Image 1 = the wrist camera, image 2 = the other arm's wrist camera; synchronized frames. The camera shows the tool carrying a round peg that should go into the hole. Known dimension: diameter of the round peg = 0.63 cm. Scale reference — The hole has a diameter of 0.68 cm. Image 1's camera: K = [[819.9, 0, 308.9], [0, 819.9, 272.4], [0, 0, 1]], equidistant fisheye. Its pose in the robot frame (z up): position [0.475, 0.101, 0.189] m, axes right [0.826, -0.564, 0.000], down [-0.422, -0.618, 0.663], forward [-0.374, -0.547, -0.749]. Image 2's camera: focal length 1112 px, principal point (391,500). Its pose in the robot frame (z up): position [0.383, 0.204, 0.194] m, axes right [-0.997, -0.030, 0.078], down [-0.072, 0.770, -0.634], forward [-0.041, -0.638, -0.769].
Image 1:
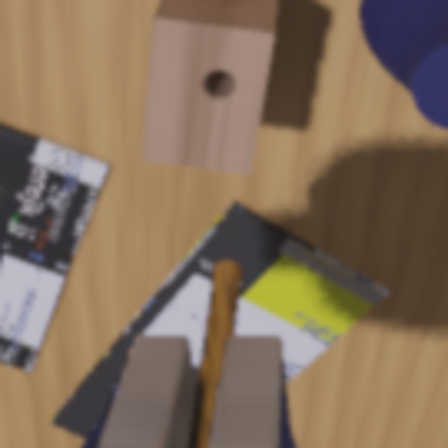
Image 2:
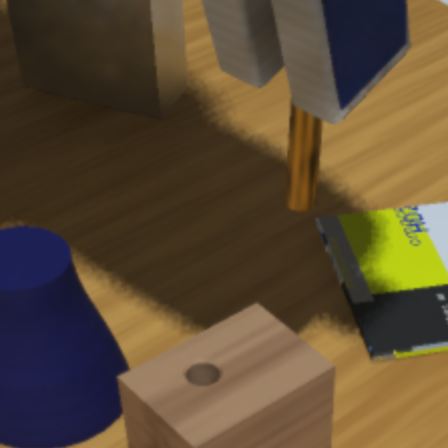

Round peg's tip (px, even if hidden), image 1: (228,269)
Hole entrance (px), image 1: (219,85)
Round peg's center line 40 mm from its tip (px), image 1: (208,423)
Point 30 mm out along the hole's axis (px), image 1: (204,164)
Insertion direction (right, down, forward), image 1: [0.00, -0.66, 0.75]
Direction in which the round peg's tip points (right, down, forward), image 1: [0.02, -0.70, 0.72]
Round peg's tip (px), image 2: (300,204)
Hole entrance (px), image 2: (203,372)
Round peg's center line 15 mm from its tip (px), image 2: (305,138)
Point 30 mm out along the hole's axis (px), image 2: (194,251)
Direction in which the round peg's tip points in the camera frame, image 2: [-0.12, 0.65, 0.75]
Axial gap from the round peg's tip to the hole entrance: 22 mm
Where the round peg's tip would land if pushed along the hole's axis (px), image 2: (298,290)
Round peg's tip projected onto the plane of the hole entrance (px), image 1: (235,207)
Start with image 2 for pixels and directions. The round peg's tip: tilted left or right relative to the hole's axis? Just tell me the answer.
Left
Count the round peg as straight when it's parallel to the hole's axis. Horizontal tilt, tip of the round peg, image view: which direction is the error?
Left
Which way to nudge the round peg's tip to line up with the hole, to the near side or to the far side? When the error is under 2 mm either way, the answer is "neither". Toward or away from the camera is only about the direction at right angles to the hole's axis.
Near side
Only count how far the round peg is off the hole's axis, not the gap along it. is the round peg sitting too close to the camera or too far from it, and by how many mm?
too far from the camera, 25 mm
